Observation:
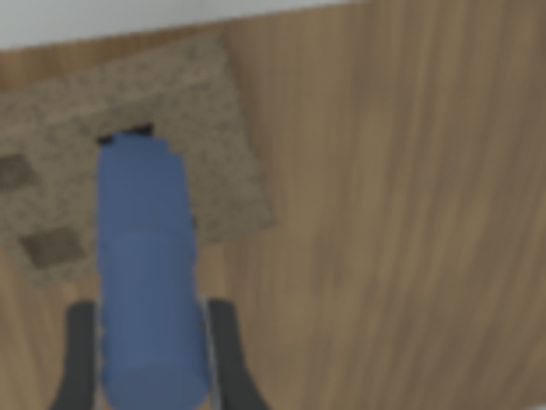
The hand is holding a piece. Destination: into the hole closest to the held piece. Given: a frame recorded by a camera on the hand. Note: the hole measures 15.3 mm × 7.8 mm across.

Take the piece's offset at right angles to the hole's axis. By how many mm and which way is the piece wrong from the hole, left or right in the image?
2.3 mm right
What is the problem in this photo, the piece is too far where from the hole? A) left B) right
B
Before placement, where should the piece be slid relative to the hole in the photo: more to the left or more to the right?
It should be slid more to the left.
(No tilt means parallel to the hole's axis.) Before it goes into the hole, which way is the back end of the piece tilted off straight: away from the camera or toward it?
The back end is tilted 10° toward the camera.
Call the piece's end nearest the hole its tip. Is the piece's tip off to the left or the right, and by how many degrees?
The right, 2°
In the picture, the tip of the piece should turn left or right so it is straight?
left
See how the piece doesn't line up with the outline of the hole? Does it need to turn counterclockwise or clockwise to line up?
counterclockwise
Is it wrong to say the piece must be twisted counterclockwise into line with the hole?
No
